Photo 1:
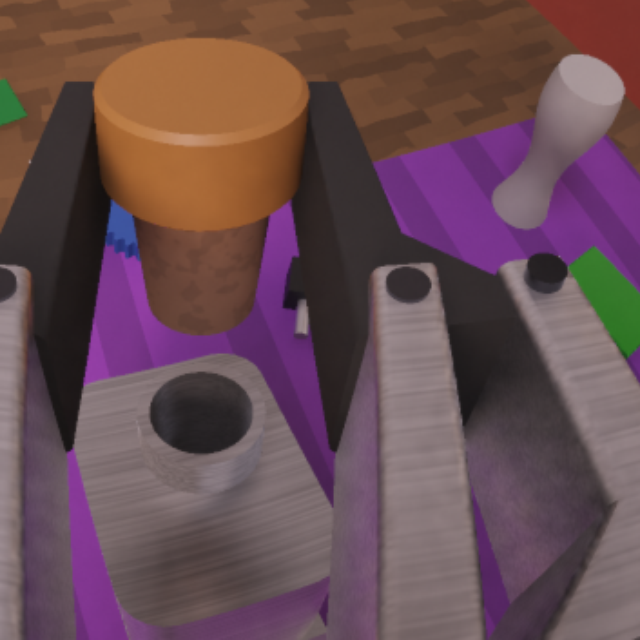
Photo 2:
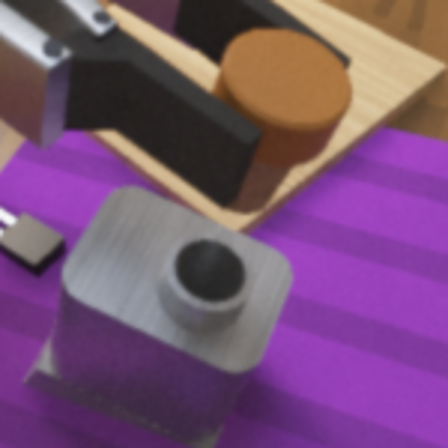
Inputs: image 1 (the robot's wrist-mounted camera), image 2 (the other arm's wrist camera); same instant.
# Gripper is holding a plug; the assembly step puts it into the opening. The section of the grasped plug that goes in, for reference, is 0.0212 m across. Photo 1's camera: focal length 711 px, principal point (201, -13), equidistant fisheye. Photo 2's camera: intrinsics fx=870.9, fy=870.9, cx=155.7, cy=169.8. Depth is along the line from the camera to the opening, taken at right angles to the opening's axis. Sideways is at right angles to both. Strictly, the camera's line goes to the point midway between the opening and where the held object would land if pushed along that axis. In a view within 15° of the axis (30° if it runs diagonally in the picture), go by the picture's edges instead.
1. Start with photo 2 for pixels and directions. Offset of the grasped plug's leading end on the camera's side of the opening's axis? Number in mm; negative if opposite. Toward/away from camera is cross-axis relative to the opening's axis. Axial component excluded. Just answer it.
-0.6
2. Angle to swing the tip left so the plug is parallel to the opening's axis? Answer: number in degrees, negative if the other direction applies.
-2
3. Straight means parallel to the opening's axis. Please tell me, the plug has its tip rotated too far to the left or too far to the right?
Too far to the left.
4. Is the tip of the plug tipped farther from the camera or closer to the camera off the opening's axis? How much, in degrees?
Farther, 1 deg
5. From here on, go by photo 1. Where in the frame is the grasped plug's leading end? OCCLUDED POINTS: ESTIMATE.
(201, 296)
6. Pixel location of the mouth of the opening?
(201, 411)
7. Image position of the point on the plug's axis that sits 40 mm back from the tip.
(201, 92)
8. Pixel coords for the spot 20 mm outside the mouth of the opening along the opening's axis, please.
(201, 356)
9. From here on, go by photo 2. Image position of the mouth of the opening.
(210, 270)
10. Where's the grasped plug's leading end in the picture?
(238, 185)
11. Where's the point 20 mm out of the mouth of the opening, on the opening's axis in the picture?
(226, 231)
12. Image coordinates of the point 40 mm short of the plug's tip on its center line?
(287, 80)
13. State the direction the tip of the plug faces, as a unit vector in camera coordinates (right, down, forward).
[-0.19, 0.59, 0.78]
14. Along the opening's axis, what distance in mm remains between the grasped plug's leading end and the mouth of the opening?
39.2 mm
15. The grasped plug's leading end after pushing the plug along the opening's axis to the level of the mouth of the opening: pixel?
(205, 266)
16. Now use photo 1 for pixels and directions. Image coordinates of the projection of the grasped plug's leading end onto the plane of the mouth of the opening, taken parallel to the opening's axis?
(201, 418)
